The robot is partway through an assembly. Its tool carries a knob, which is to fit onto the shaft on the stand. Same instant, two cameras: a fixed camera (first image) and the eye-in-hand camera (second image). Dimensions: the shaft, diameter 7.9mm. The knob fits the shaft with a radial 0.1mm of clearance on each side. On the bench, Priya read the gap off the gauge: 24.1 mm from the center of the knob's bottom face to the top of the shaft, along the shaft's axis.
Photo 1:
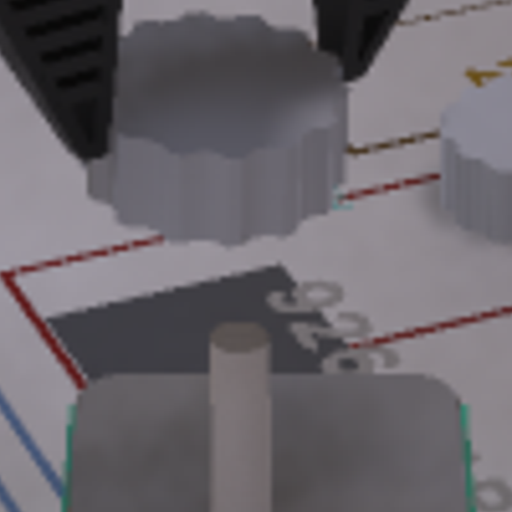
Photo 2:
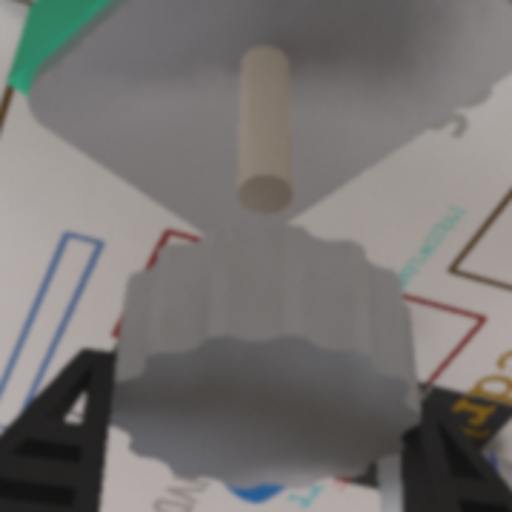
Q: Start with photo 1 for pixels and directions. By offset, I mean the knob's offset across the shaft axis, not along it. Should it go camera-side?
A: Yes.

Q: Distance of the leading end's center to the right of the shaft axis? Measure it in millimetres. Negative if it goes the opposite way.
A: -3.1

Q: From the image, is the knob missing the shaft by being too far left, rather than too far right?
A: Yes

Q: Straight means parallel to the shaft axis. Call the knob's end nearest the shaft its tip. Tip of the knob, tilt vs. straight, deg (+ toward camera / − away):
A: -4°

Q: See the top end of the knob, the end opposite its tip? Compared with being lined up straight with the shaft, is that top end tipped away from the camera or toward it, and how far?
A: Toward the camera, 4 degrees.

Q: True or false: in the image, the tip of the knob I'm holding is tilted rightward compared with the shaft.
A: False

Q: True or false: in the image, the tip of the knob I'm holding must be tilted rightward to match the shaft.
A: True
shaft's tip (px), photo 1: [239, 337]
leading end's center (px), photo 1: [212, 170]
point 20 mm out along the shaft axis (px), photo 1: [236, 209]
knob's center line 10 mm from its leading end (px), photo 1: [214, 107]
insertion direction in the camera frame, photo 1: [0.06, 0.89, 0.46]
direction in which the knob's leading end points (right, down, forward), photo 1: [0.02, 0.85, 0.52]
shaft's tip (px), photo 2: [265, 194]
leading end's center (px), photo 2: [265, 313]
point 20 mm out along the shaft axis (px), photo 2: [265, 308]
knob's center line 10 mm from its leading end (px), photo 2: [264, 388]
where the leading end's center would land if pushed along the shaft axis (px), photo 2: [265, 172]
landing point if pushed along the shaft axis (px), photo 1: [215, 325]
